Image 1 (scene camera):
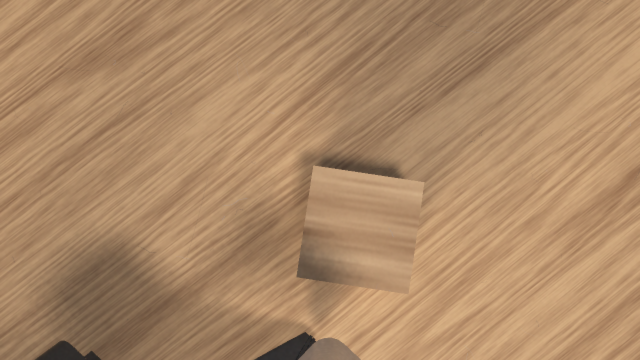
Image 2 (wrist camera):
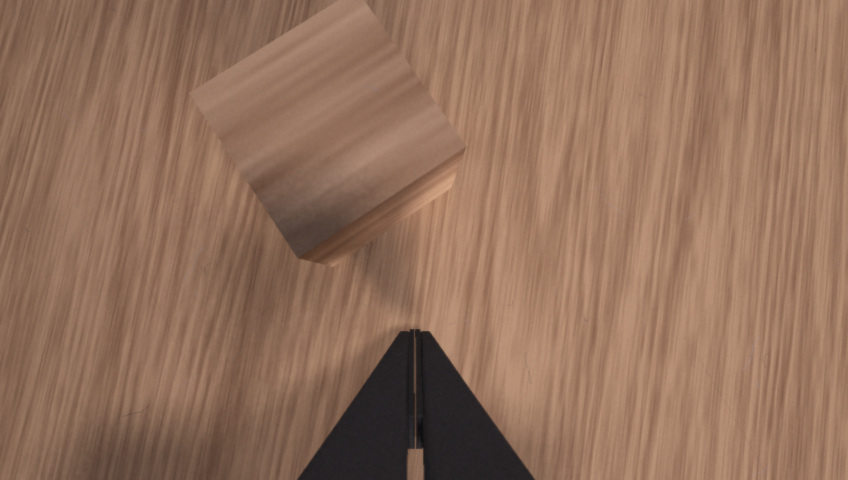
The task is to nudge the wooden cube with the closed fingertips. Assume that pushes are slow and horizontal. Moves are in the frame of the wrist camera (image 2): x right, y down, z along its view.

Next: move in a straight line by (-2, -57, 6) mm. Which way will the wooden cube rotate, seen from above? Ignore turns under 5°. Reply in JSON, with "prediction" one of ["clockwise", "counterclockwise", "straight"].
{"prediction": "counterclockwise"}

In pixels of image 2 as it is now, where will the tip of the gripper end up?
(407, 154)

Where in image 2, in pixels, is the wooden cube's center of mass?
(343, 148)

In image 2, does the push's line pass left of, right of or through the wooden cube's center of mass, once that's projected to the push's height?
Right of it
